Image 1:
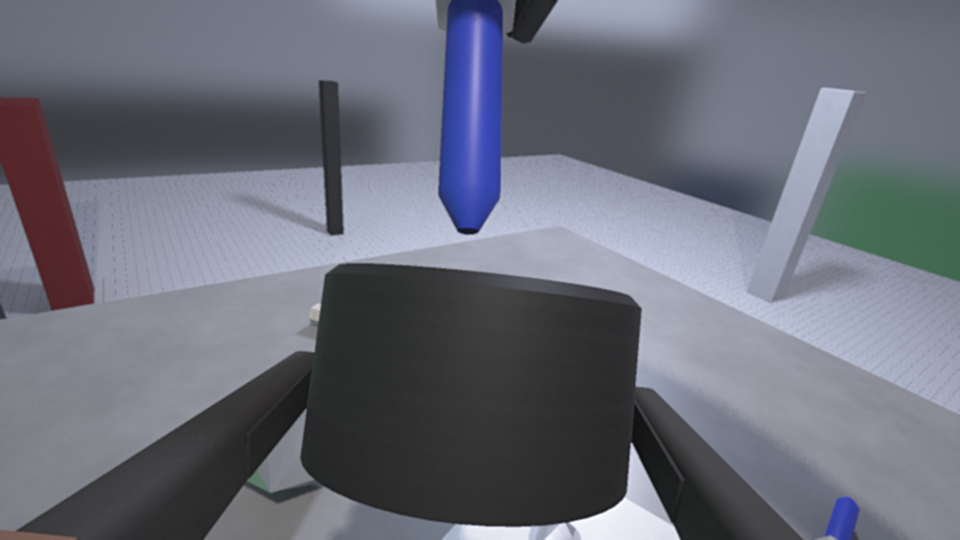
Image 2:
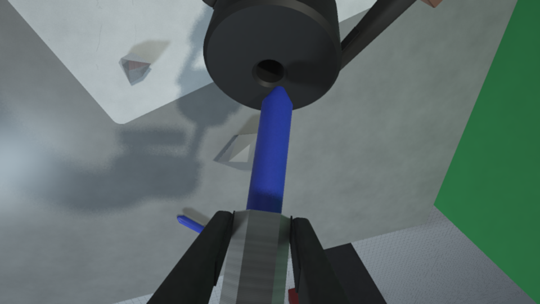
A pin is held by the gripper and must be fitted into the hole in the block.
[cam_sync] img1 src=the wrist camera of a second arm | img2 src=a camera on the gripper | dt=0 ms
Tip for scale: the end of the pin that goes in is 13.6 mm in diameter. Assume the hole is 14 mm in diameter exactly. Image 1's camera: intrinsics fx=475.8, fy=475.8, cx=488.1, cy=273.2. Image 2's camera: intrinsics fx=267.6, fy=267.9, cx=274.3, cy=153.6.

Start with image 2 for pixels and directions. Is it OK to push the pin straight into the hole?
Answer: Not yet. Swing the pin's rear end 12° nearer to the camera, pivoting on its leading end. Shift the pin 5 mm to the left and 1 mm further from the camera. Then push it straight in.
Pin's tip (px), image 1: (468, 231)
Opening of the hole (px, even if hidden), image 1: (479, 284)
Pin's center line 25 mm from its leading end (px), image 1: (471, 126)
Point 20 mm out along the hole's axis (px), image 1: (489, 194)
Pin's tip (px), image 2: (279, 89)
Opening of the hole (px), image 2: (269, 73)
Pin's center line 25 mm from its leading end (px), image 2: (272, 139)
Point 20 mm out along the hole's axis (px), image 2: (266, 105)
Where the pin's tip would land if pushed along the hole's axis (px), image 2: (280, 73)
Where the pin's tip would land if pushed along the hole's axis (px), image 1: (462, 281)
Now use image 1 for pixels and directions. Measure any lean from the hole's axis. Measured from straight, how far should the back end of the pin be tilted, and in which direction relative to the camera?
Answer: 11°, toward the camera
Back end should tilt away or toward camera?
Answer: toward
